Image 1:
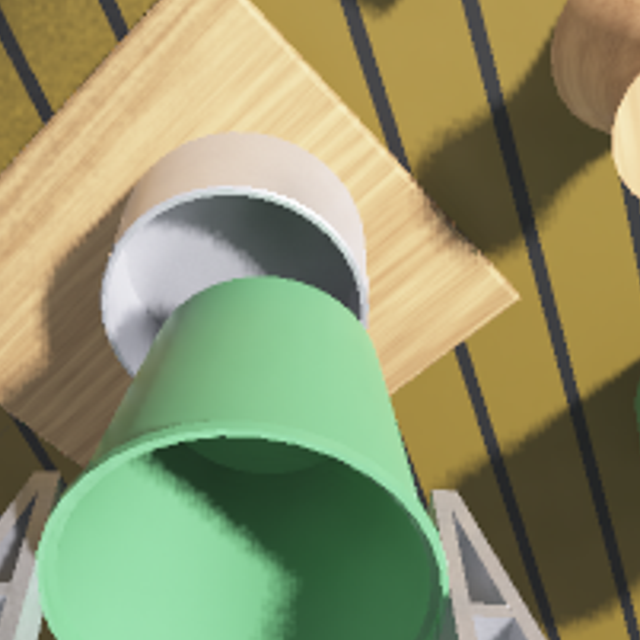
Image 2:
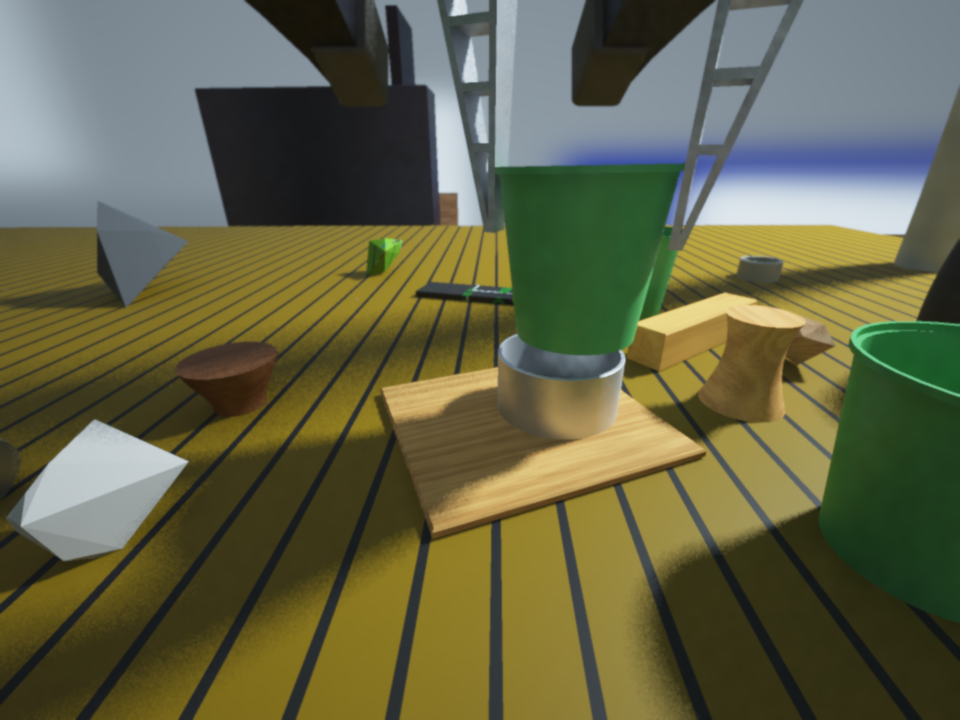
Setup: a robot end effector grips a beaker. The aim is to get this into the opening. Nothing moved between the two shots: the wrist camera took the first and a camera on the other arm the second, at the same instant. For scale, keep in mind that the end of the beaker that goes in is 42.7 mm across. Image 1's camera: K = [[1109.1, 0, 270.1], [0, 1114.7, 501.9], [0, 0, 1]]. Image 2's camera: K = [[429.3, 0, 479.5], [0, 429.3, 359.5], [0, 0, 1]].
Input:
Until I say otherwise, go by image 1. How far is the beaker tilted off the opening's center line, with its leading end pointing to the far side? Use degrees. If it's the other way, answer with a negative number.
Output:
0

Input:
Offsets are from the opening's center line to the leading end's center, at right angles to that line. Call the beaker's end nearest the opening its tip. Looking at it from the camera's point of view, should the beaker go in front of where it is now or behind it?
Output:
front

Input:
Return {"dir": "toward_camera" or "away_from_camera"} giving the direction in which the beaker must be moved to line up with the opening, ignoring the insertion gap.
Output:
{"dir": "toward_camera"}

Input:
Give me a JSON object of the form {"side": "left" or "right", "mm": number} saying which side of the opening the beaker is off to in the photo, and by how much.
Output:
{"side": "right", "mm": 7}

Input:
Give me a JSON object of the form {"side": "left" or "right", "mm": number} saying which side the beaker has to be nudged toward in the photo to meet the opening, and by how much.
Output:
{"side": "left", "mm": 7}

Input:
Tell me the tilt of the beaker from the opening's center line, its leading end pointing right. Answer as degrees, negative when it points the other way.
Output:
+1

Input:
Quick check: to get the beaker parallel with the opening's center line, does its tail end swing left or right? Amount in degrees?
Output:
Right, 1 degree

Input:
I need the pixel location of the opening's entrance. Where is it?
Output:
(234, 315)

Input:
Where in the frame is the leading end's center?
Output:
(264, 382)

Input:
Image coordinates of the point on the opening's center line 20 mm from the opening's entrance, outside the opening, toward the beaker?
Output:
(226, 373)

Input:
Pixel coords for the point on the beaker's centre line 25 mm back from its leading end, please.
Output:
(255, 463)

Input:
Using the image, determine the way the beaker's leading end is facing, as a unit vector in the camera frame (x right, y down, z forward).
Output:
[0.05, -0.63, 0.78]

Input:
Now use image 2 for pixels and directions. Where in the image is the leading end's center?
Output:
(573, 332)

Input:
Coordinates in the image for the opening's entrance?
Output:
(560, 351)

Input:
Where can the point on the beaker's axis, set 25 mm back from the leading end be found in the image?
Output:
(579, 266)

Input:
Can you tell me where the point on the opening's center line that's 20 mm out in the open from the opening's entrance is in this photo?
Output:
(563, 303)

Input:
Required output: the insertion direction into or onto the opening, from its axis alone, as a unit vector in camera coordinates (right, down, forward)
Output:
[0.01, 0.91, 0.42]

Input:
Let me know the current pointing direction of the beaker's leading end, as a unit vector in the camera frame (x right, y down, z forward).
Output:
[0.02, 0.91, 0.41]

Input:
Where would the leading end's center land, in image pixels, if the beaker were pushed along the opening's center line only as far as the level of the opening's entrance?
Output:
(571, 360)

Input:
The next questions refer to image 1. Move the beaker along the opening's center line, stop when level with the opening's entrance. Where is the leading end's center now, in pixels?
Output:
(266, 349)
